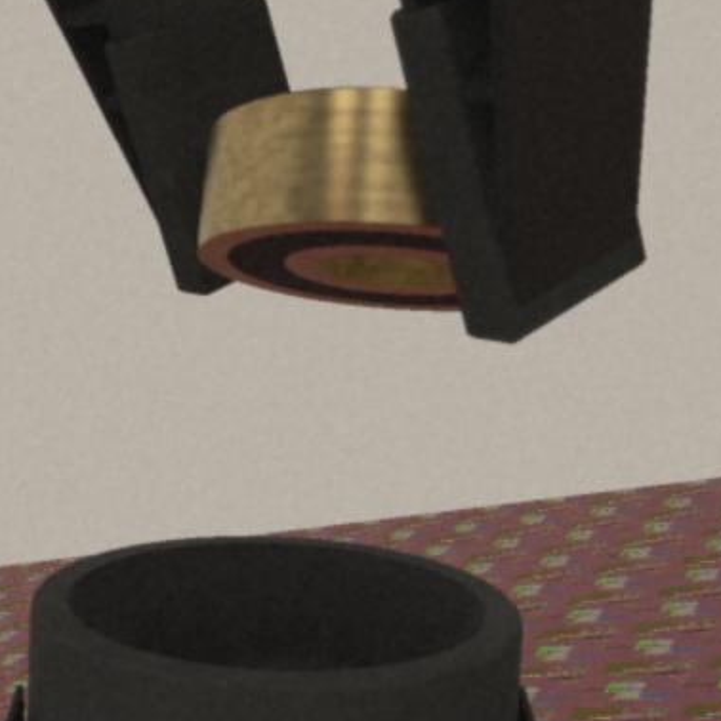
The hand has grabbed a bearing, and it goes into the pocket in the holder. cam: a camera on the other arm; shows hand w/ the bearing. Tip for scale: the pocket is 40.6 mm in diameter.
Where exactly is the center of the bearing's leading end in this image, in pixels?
[390, 272]
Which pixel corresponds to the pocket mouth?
[276, 597]
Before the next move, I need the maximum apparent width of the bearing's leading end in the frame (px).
393 px
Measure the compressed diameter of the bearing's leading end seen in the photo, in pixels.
85 px
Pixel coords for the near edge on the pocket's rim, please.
[264, 670]
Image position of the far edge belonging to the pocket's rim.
[285, 543]
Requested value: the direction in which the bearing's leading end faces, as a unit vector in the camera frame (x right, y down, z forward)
[-0.09, 0.97, -0.22]
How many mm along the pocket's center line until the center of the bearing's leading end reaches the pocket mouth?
31.6 mm
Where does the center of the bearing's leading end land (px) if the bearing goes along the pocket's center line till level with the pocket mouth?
[378, 576]
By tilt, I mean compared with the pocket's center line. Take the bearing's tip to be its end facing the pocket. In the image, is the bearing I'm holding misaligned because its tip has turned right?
No
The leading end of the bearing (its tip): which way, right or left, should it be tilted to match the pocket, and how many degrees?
Right, 2°
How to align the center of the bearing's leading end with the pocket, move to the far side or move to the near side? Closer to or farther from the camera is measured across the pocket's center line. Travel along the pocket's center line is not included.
Near side
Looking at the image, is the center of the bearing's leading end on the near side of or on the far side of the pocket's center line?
Far side
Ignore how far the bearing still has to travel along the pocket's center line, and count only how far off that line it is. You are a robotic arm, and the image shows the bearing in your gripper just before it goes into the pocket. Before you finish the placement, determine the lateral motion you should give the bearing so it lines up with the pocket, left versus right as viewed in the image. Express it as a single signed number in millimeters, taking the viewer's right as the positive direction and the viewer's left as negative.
-10.1 mm
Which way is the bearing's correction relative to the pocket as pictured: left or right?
Left
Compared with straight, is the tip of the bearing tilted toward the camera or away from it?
The tip is tilted 16° toward the camera.
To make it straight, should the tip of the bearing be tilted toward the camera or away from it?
The tip should be tilted 16° away from the camera.
